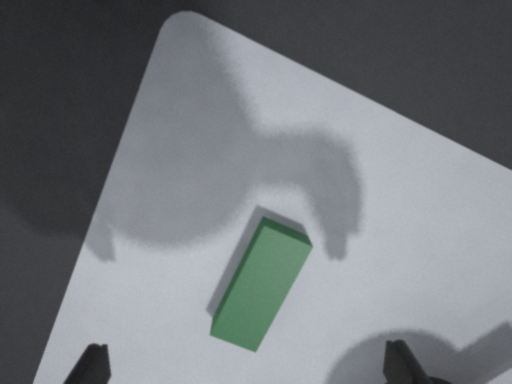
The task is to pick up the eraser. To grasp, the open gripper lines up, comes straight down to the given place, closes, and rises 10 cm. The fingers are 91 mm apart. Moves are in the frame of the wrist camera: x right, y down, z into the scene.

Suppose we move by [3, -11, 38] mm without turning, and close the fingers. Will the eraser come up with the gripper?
Yes.

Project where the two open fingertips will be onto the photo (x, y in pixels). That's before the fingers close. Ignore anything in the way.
[153, 291] and [358, 290]

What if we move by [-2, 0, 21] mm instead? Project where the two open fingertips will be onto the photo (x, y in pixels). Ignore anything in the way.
[127, 333] and [359, 330]

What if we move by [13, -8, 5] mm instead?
[153, 328] and [416, 325]

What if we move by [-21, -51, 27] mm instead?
[86, 201] and [308, 201]
